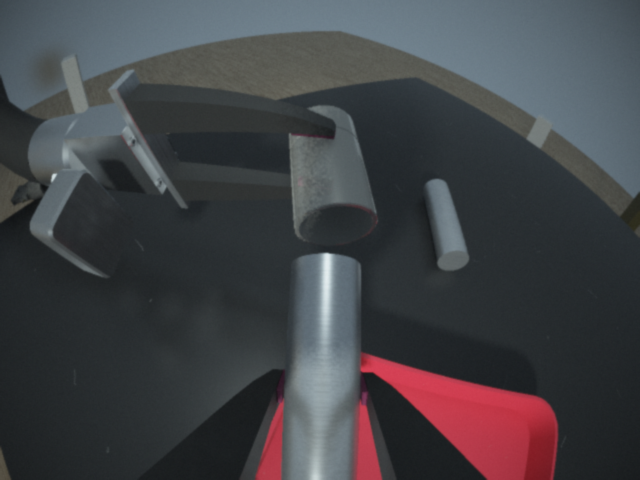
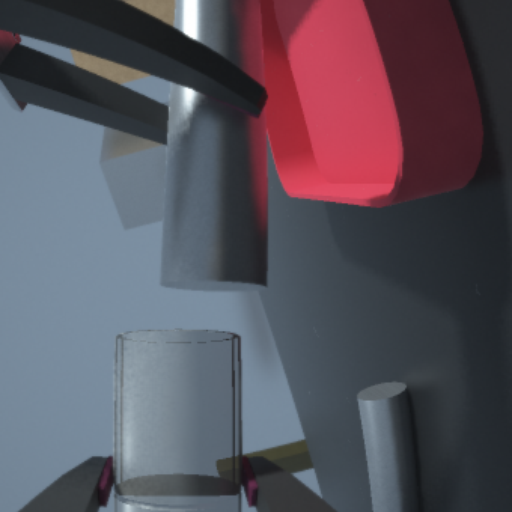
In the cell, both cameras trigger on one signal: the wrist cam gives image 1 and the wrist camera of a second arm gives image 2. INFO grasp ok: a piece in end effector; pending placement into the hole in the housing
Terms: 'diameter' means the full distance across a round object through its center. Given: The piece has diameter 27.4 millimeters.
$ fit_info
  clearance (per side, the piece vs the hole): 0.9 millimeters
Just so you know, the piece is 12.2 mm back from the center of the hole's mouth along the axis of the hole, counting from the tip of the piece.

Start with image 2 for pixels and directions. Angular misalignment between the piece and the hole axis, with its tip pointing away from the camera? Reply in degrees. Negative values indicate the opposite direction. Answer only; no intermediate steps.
8
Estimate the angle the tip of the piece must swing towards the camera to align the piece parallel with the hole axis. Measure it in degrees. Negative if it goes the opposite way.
8
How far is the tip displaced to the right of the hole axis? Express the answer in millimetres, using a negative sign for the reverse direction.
9.3
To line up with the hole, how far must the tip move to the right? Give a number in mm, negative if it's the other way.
-9.3
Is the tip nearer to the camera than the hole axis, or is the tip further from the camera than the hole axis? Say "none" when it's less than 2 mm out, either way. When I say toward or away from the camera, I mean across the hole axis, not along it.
nearer
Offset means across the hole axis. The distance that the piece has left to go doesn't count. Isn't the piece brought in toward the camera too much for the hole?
Yes
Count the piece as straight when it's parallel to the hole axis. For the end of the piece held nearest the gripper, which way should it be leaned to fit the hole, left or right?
left
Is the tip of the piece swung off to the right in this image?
No.
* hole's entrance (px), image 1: (336, 227)
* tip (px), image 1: (326, 266)
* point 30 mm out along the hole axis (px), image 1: (346, 302)
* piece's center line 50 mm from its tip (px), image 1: (322, 395)
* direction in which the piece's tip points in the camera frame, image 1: [0.03, -0.91, 0.42]
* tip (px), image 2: (213, 286)
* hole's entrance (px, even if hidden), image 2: (177, 337)
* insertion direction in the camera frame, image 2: [0.00, 0.96, -0.27]
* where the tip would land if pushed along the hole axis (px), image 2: (214, 334)
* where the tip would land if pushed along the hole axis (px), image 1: (322, 239)
